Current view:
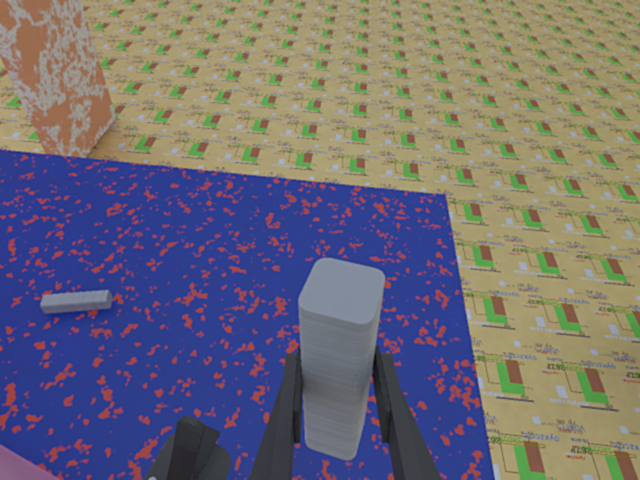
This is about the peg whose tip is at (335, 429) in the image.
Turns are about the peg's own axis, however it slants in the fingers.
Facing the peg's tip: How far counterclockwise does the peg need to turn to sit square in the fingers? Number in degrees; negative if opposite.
-18
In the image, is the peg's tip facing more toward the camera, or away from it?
Away
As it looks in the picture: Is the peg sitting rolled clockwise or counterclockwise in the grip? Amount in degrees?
18 degrees clockwise
